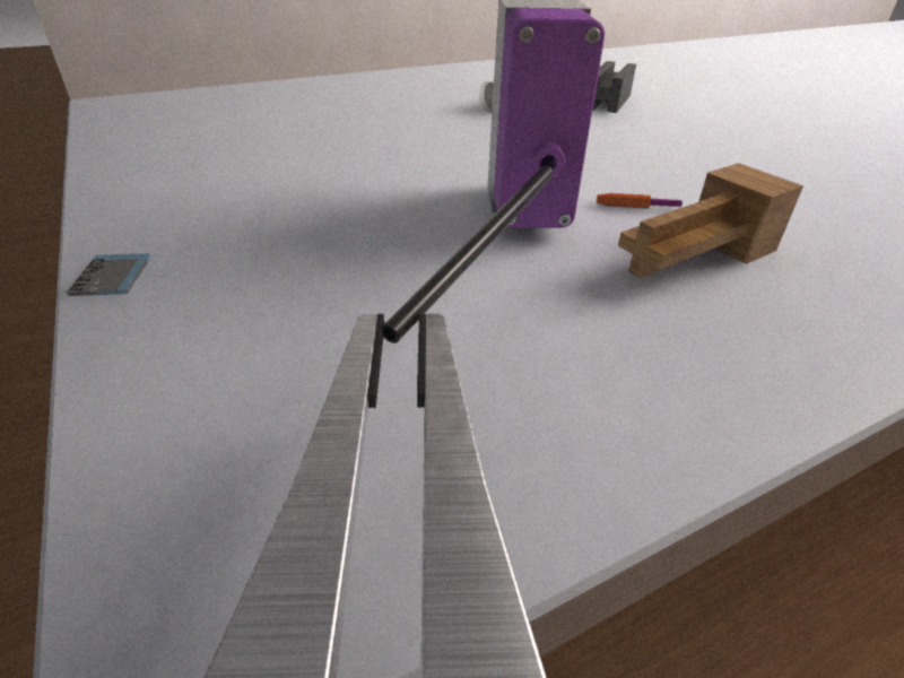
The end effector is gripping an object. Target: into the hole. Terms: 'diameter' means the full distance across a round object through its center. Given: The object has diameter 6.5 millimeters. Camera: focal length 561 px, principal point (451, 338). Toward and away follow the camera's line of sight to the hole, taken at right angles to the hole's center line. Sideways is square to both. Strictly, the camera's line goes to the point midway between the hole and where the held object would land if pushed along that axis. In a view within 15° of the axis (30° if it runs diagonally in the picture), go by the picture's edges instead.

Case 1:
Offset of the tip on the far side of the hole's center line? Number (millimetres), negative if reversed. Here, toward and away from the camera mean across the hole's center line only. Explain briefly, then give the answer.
Tip at (546, 173), hole at (548, 163)
Gap along the axis ≈ 15.7 mm
Pushed straight in, it lands at (540, 160)
Its miss has a component of 6.4 px toward the camera
Scale that way ≈ 2.09 px/mm
Offset = 6.4 / 2.09 = 3.1 mm
Answer: -3.1
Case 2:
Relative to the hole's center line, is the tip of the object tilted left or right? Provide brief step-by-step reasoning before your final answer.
Tip at (546, 173)
50 mm back along its center line: (495, 225)
If it were straight, that would be at (568, 226)
The difference has a component of 66.4 px left
At about 2.8 px/mm, that's 66.4 / 2.8 = 23.7 mm
Its back end leans asin(23.7 / 50) = 28° that way, so its tip points right
Answer: Right
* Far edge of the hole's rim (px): (552, 170)
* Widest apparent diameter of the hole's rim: 18 px
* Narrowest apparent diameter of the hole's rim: 16 px
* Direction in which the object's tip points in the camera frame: [0.49, -0.58, 0.66]
